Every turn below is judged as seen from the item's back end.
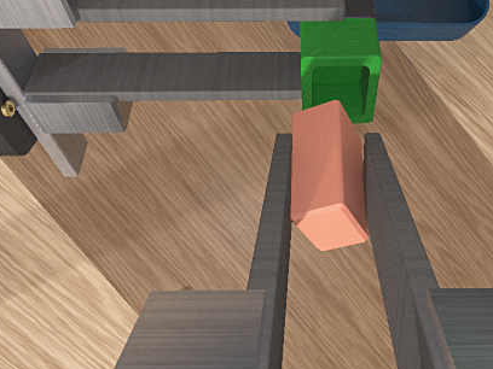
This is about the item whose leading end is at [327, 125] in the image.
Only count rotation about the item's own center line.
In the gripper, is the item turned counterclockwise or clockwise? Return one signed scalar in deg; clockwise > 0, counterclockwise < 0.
-25
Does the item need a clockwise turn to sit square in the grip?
Yes
